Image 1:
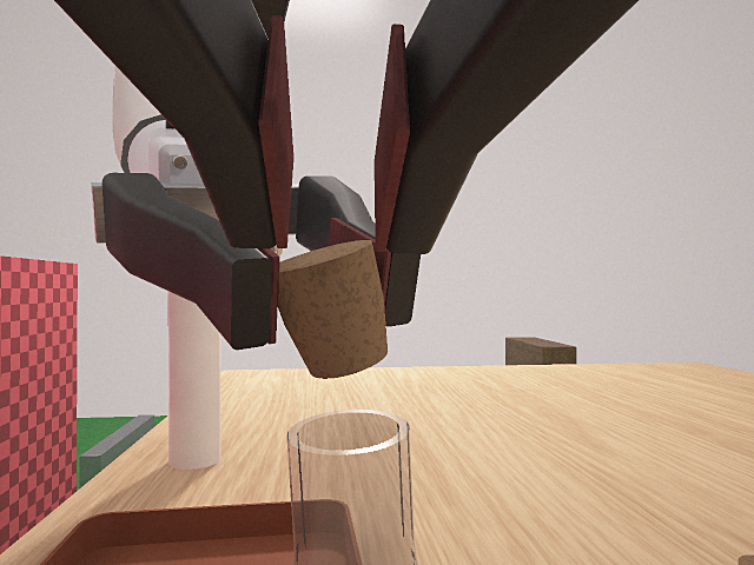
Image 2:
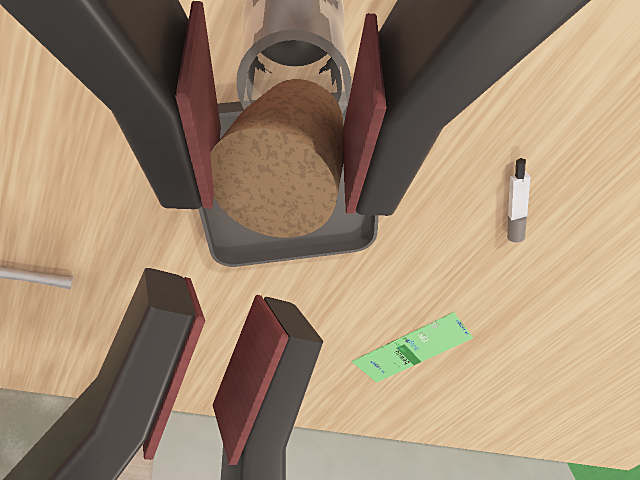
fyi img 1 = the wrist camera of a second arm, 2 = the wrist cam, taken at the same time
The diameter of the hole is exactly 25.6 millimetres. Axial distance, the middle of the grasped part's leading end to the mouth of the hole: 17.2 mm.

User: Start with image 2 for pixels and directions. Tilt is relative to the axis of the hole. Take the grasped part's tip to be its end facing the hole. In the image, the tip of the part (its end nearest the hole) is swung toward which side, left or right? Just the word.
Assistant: right
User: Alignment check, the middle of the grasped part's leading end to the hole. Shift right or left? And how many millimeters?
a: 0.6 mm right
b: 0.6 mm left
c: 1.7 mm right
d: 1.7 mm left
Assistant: d
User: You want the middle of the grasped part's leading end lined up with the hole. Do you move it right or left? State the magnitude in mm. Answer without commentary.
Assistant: 1.7 mm left
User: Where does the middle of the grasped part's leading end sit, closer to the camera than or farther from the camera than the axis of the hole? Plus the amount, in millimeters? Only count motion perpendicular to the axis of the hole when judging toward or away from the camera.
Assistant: 0.9 mm closer
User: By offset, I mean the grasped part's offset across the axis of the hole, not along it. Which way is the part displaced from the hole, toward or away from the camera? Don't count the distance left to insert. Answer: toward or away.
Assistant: toward
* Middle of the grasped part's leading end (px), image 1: (348, 360)
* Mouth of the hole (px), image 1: (348, 429)
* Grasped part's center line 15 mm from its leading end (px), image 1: (332, 304)
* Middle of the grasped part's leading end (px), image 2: (301, 119)
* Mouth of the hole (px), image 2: (294, 88)
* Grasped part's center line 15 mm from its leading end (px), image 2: (286, 153)
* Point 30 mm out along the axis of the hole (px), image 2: (294, 153)
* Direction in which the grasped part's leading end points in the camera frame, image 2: [0.20, -0.68, 0.71]
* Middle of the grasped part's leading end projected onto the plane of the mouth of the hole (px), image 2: (300, 85)
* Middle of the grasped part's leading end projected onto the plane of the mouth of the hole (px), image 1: (352, 426)
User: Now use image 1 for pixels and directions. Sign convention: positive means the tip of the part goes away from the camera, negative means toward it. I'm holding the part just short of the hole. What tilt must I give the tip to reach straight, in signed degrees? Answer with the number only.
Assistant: -6
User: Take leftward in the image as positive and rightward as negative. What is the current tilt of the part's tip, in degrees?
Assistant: -13°
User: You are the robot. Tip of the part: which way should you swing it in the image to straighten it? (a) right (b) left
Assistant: b
